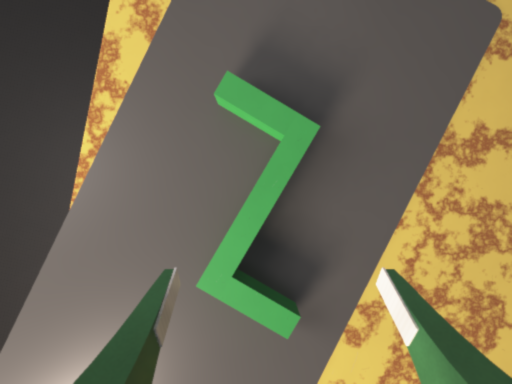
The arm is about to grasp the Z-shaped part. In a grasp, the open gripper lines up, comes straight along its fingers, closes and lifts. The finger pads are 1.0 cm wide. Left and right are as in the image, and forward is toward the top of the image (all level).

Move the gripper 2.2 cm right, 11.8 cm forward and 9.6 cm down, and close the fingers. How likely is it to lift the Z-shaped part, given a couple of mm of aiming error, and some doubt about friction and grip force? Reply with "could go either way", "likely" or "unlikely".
unlikely

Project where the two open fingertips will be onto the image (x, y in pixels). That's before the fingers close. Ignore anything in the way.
[245, 74] and [347, 75]
